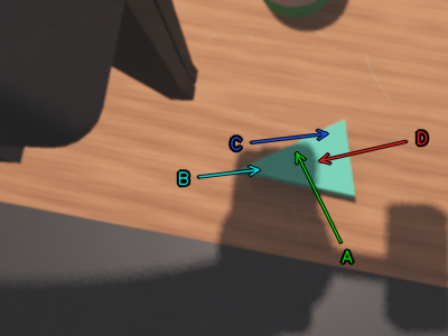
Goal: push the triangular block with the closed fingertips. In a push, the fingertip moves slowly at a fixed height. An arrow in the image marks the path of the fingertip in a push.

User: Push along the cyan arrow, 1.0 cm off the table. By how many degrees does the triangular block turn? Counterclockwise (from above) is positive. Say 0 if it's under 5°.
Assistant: 0
